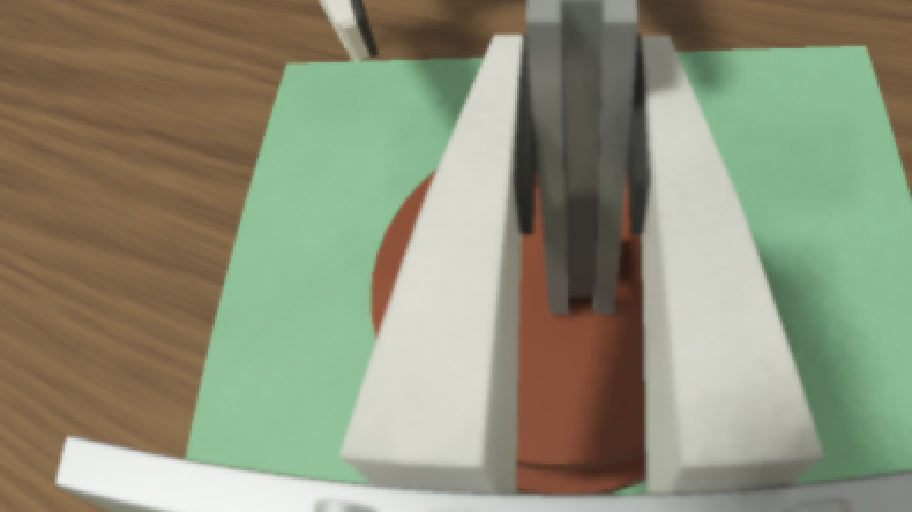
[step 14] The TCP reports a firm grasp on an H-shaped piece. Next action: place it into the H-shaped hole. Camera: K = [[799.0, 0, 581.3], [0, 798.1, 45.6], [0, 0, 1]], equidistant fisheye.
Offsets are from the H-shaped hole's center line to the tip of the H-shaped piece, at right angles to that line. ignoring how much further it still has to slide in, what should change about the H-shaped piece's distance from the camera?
make it farther
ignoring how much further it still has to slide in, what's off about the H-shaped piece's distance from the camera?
it's too close
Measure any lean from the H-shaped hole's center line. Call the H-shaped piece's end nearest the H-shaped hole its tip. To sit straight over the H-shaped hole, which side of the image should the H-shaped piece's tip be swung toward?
Right
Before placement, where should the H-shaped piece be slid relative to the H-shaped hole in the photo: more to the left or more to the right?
It should be slid more to the right.
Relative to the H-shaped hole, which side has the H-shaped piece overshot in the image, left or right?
Left
